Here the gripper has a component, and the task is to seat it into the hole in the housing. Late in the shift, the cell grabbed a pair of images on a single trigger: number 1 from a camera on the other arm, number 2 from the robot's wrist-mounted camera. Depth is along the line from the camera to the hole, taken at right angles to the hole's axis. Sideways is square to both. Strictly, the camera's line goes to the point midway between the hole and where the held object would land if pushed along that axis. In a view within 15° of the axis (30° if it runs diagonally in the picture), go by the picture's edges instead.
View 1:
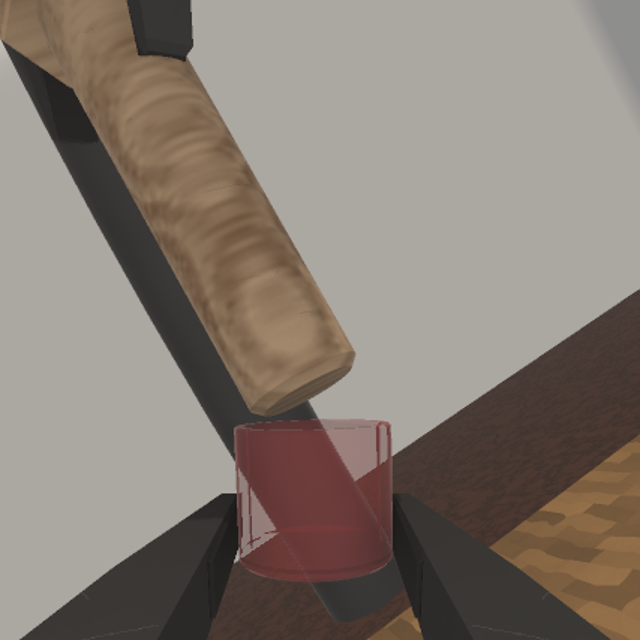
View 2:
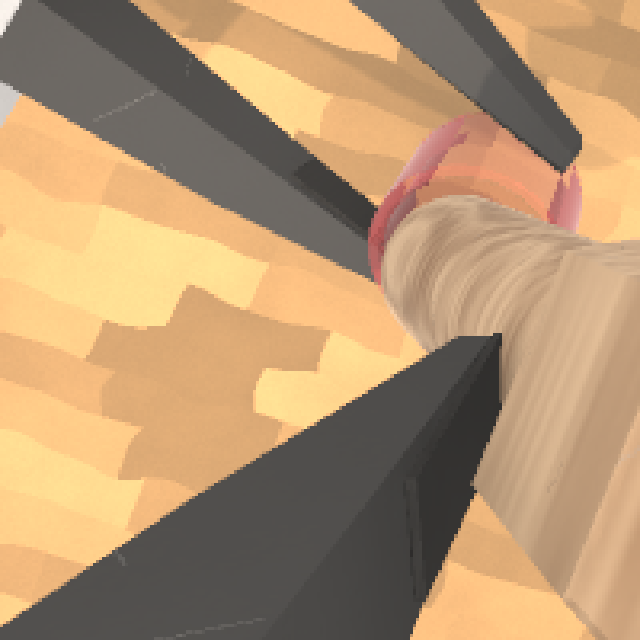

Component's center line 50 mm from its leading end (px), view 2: (560, 337)
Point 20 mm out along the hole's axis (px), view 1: (309, 317)

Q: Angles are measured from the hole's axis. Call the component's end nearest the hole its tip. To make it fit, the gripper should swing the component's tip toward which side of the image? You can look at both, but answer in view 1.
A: Left

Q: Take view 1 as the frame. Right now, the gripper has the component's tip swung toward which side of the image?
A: Right

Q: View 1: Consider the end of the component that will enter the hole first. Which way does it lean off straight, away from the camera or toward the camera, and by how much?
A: Toward the camera, 10.7°

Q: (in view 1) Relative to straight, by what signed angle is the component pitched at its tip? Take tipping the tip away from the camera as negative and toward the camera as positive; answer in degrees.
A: +10.7°
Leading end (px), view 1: (308, 391)
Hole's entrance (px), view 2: (466, 258)
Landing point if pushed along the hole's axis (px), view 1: (309, 424)
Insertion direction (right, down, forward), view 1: [0.03, 0.99, 0.11]
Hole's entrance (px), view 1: (312, 424)
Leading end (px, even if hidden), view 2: (457, 270)
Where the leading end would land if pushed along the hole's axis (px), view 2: (465, 253)
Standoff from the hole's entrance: 6 mm

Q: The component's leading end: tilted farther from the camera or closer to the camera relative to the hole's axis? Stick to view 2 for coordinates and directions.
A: Farther

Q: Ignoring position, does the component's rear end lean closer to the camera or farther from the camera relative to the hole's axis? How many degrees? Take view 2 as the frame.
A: Closer, 25.3°
